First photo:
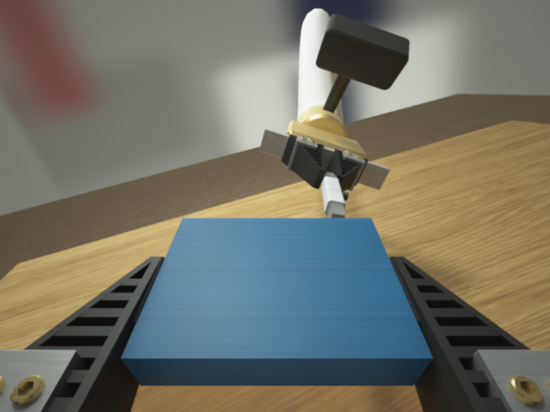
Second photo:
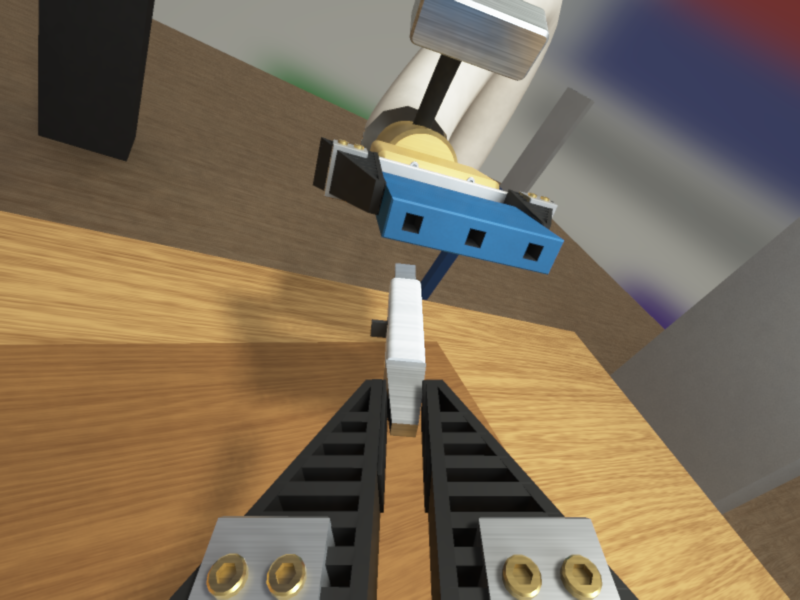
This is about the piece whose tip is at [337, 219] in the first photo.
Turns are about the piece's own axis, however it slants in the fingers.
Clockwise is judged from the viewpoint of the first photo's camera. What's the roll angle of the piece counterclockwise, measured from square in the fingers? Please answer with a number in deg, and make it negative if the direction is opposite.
7
